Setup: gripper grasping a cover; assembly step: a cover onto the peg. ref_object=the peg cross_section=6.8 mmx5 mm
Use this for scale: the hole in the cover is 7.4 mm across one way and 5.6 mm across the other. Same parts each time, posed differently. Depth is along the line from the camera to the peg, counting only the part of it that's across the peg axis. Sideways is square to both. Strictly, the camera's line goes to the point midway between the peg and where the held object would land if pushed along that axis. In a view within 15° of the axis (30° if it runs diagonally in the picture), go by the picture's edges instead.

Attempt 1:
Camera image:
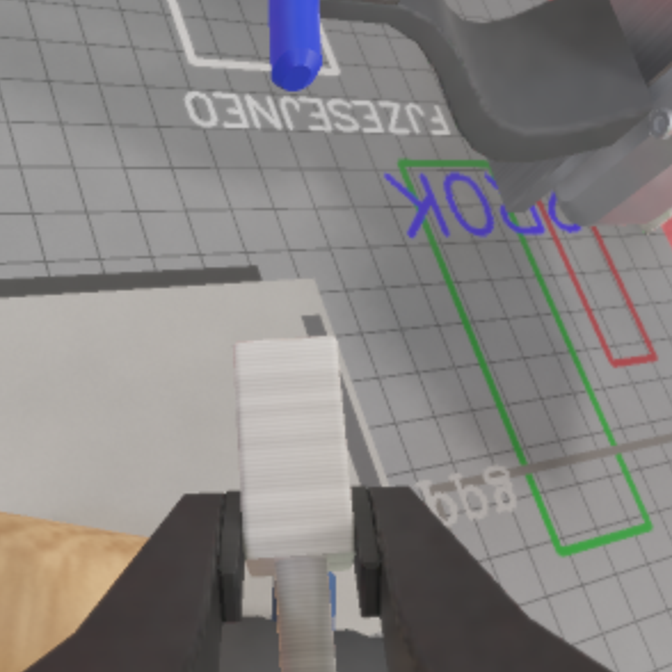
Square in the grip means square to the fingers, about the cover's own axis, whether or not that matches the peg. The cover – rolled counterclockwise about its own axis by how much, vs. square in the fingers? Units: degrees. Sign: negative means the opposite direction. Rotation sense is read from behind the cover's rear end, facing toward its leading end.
0
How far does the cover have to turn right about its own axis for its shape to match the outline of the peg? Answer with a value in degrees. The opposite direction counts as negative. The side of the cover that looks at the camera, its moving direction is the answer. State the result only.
25
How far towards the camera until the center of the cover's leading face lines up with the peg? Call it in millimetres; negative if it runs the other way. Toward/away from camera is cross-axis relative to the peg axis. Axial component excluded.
3.6
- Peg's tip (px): (296, 78)
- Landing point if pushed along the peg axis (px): (276, 101)
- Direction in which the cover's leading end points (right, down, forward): [-0.07, -0.95, 0.30]

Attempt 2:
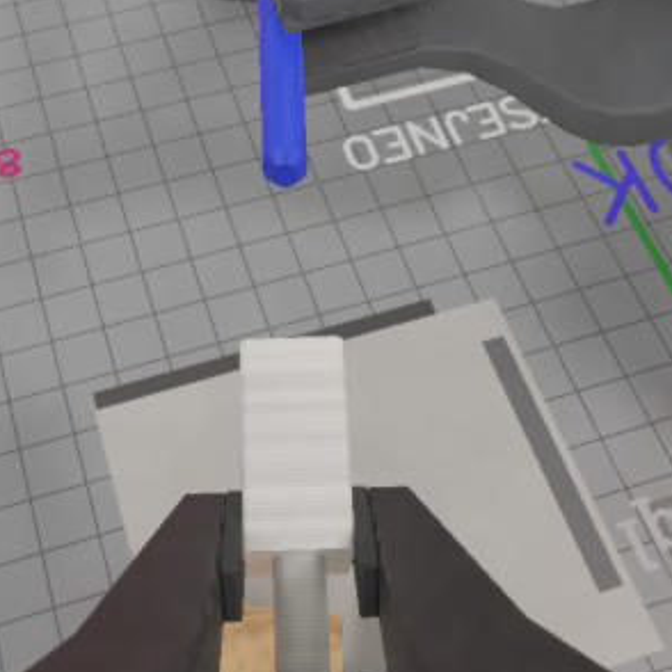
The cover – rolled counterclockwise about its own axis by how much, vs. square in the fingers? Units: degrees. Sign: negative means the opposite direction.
0
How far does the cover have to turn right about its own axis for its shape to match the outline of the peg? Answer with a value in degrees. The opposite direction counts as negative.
0
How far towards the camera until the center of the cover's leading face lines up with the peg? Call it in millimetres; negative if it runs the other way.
0.0
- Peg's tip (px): (285, 175)
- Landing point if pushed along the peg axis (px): (285, 175)
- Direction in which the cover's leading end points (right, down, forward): [-0.03, -0.93, 0.35]

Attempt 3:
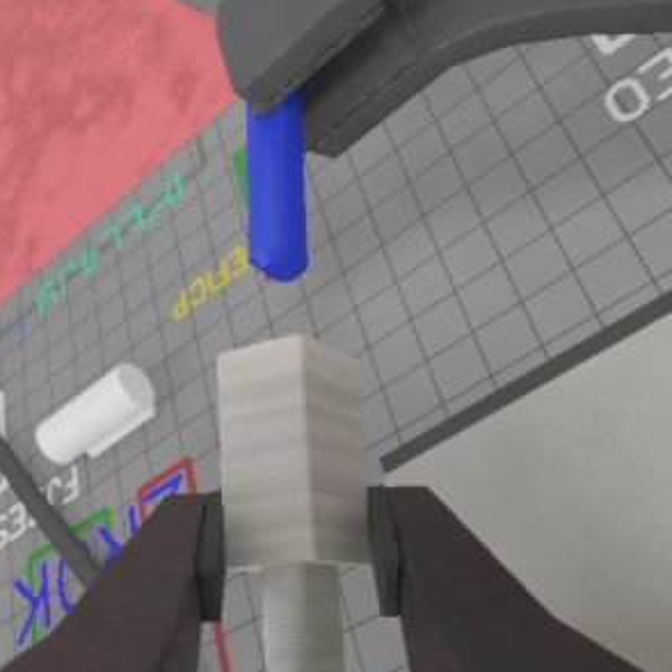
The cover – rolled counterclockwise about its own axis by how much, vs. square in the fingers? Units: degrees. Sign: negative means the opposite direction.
31
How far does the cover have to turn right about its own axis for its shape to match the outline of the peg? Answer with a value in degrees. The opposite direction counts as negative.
-6
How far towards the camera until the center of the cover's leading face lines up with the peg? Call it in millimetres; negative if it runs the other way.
1.1
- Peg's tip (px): (279, 273)
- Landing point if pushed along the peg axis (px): (286, 278)
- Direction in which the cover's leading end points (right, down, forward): [-0.05, -0.97, 0.24]

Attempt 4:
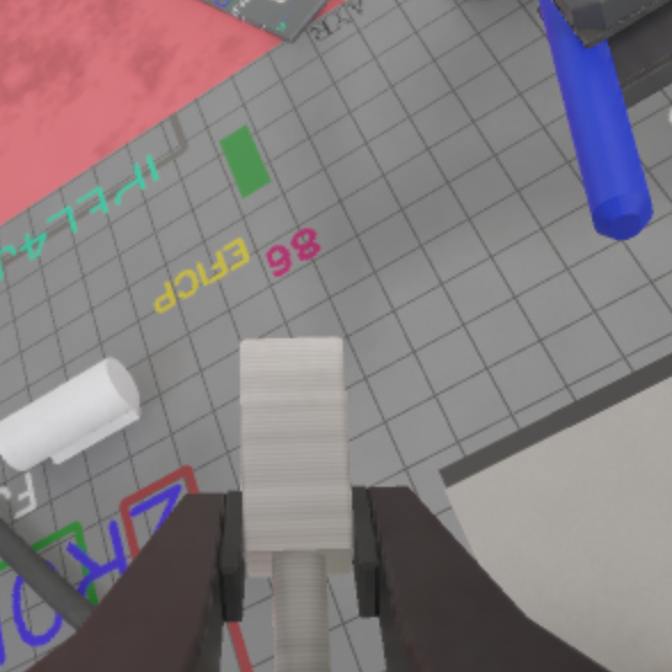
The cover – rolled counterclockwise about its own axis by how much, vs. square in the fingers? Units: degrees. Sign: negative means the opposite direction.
0
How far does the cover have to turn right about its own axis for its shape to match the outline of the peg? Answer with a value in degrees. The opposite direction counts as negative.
-24
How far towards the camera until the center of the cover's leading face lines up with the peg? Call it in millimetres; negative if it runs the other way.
9.8
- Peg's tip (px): (625, 227)
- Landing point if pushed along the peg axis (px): (290, 341)
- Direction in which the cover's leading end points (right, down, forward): [-0.03, -0.93, 0.35]

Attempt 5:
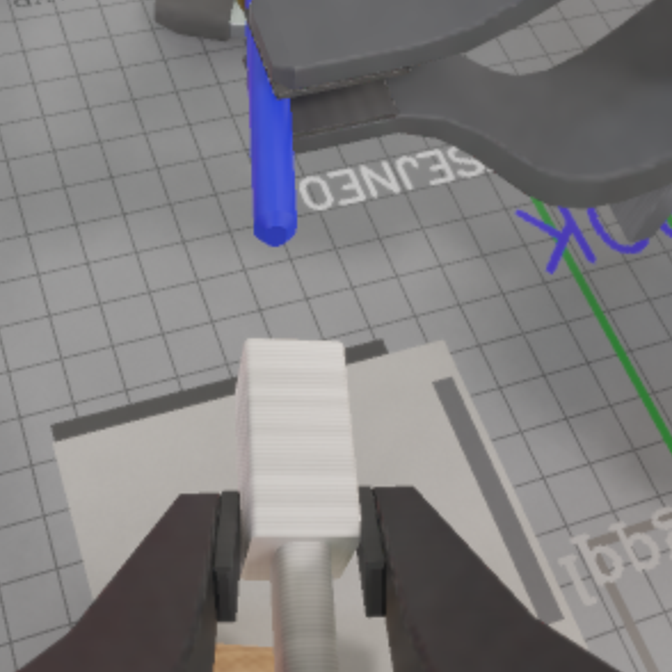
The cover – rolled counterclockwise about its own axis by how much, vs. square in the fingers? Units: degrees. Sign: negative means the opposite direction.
-9
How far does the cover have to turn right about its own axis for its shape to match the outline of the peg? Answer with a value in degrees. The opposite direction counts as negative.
-4
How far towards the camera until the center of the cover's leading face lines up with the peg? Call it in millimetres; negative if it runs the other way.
-3.7
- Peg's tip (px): (275, 236)
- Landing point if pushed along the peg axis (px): (279, 218)
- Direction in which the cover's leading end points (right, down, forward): [-0.06, -0.88, 0.48]

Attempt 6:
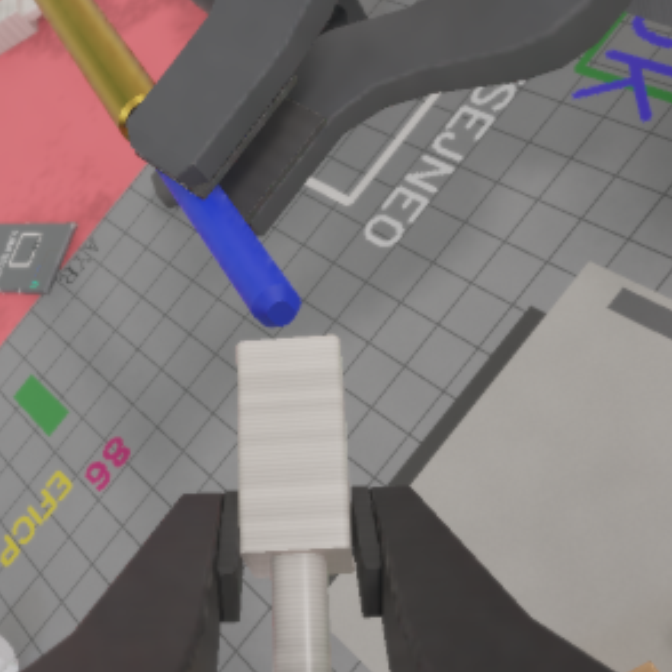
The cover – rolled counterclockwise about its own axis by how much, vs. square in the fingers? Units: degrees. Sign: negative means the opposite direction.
4
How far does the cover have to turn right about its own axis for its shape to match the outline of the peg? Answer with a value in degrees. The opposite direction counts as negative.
-22
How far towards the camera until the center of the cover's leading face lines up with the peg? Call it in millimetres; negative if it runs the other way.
0.2
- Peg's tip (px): (281, 313)
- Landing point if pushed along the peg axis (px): (267, 325)
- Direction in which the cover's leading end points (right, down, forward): [-0.03, -0.93, 0.35]

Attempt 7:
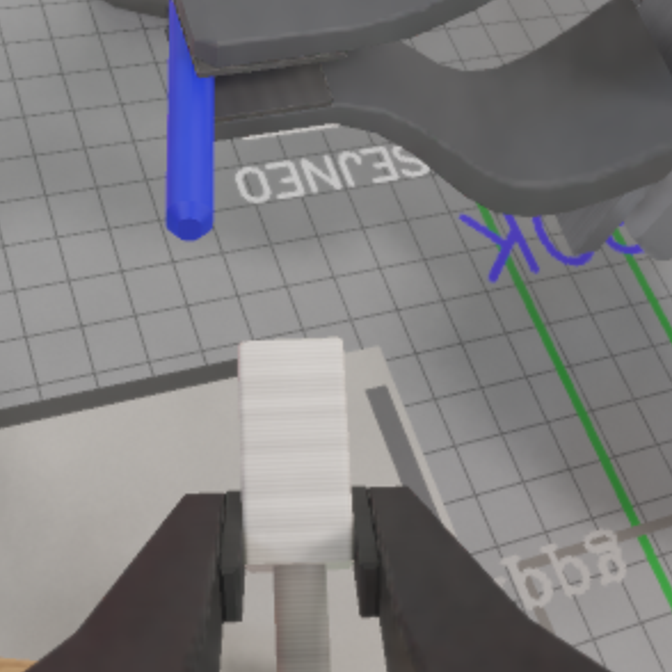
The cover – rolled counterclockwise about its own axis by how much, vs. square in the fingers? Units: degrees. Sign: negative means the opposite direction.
0
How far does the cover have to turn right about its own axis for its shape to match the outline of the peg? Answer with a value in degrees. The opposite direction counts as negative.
9
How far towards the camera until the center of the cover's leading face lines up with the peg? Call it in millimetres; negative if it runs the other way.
1.1
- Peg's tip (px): (189, 230)
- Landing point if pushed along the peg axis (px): (286, 235)
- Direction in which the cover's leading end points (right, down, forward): [-0.04, -0.97, 0.23]

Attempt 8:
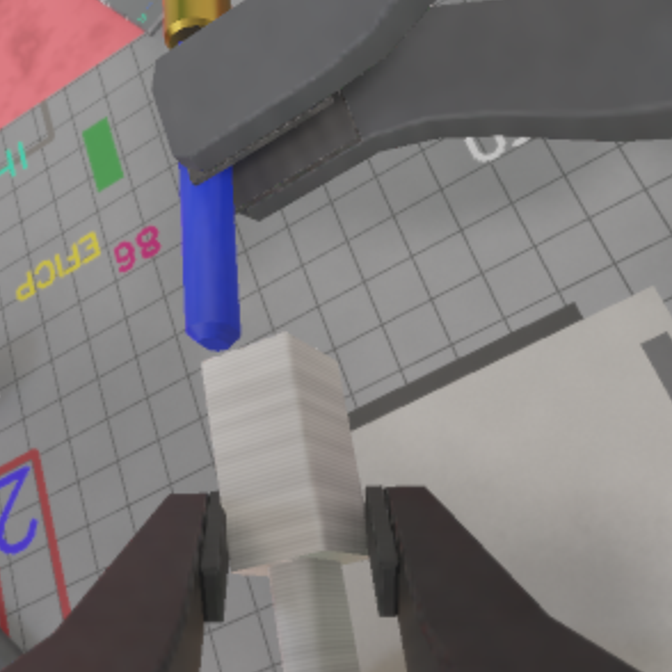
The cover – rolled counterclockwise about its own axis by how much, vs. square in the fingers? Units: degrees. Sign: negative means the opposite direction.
27
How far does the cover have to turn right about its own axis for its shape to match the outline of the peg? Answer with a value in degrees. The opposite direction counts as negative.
3
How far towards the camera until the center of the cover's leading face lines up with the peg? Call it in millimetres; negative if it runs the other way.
-2.9
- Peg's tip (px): (214, 344)
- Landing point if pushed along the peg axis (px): (269, 331)
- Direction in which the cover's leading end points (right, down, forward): [-0.16, -0.94, 0.29]
